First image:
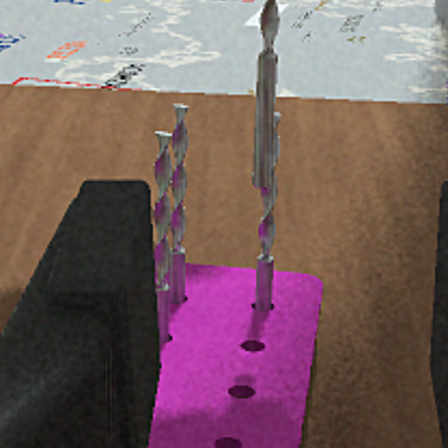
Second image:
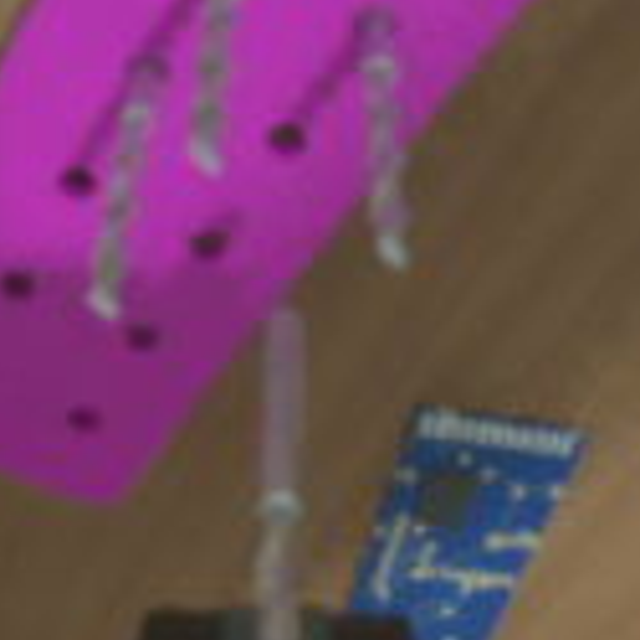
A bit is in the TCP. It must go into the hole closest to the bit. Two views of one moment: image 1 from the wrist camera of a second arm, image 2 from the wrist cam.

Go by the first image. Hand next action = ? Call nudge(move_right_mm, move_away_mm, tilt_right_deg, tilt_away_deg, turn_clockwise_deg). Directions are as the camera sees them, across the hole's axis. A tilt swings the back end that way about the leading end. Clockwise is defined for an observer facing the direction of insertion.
nudge(-0.1, -0.4, 0, 0, 0)
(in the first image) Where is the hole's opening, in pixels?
[253, 346]
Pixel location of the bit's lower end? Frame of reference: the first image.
[261, 186]
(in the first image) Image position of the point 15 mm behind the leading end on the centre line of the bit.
[265, 96]
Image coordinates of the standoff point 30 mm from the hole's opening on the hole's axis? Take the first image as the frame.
[261, 180]
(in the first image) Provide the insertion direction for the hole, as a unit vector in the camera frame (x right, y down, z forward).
[-0.06, 0.92, 0.38]
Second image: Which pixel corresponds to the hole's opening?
[286, 139]
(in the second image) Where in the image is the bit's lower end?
[283, 319]
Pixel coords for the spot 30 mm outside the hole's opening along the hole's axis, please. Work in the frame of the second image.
[281, 330]
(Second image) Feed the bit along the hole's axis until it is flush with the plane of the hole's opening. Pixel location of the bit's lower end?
[288, 137]
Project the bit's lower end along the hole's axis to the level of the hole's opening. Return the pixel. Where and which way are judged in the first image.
[253, 345]
